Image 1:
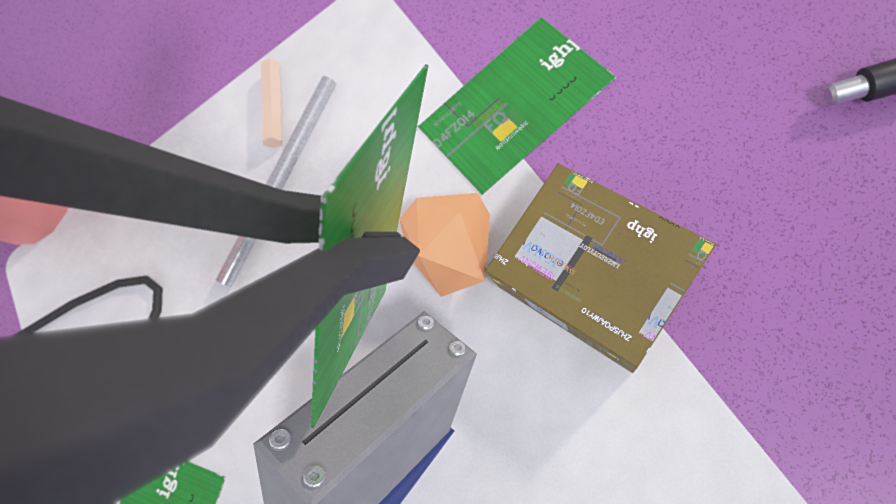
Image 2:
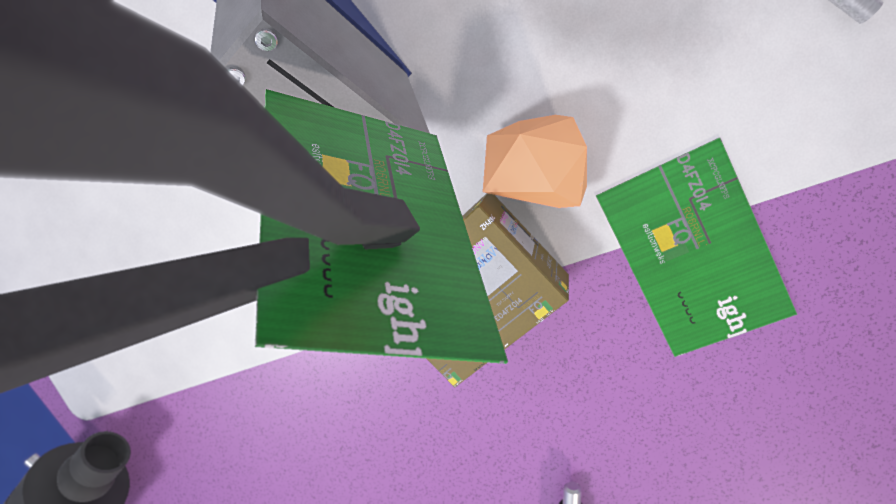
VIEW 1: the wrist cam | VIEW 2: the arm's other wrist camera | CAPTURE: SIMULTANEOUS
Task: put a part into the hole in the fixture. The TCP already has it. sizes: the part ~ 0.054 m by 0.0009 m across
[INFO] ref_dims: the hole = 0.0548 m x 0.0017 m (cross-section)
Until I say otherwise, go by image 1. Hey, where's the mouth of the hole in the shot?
(371, 387)
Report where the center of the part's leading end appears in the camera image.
(352, 352)
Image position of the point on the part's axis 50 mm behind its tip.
(367, 242)
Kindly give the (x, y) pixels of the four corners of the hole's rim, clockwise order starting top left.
(303, 440), (424, 340), (427, 343), (306, 444)
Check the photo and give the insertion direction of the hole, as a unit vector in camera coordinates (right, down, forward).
[-0.17, 0.71, 0.69]
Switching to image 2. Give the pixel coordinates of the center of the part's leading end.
(357, 114)
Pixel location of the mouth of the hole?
(339, 113)
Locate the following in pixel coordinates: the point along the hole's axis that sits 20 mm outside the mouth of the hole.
(346, 148)
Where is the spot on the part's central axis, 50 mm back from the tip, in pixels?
(375, 229)
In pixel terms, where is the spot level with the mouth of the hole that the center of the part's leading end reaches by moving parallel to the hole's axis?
(352, 93)
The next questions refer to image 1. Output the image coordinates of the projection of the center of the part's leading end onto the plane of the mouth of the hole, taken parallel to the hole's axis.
(350, 374)
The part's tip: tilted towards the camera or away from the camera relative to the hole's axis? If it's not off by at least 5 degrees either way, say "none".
none
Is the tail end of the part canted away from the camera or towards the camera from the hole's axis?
Towards
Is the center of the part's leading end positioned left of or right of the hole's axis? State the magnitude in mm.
Left, 7.2 mm
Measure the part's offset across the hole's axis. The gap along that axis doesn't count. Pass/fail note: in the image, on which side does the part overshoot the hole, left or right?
Left
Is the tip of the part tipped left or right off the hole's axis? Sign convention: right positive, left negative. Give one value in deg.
-1.9
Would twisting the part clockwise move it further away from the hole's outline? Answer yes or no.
No
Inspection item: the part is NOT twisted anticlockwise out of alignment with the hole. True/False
False
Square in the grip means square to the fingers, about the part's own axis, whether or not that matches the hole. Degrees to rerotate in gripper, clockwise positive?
+24.0°
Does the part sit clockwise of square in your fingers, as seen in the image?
No
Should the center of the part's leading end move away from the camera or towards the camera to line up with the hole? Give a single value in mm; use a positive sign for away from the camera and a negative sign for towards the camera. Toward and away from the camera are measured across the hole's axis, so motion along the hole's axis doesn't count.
-4.2
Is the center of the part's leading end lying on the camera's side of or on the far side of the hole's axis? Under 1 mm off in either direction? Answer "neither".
Far side
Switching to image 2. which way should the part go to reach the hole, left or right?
left
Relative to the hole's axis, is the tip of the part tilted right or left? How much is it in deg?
Right, 2.4 degrees
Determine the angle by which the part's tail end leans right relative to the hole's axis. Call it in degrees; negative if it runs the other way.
-2.4
